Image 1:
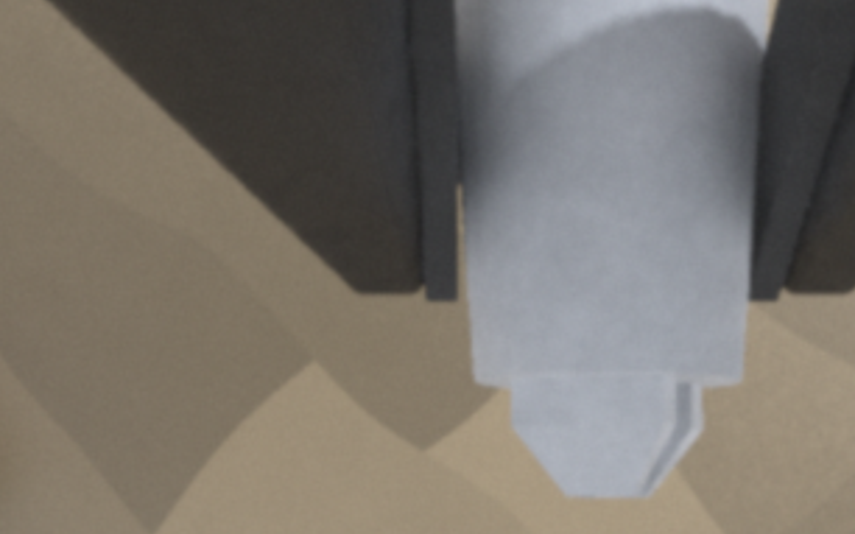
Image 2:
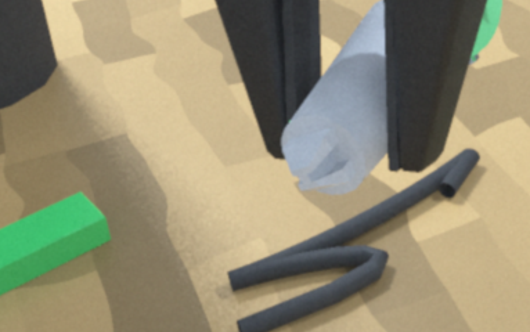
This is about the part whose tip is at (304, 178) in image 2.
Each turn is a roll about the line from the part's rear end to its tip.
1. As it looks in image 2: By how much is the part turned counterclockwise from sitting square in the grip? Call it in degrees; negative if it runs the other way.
19

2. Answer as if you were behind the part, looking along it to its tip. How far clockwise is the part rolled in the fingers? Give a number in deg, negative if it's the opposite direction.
19

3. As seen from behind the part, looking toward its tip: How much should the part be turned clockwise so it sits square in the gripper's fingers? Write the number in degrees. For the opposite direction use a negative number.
-19
